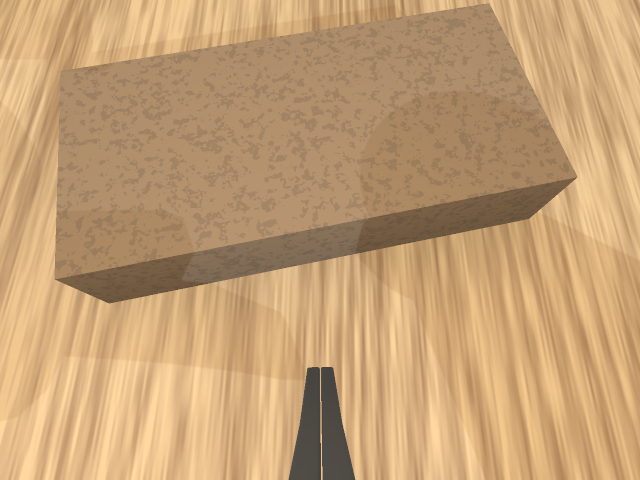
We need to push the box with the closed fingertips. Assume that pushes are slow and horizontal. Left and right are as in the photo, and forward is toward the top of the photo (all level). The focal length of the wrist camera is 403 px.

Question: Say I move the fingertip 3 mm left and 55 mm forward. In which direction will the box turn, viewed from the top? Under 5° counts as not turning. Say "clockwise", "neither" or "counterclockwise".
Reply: neither
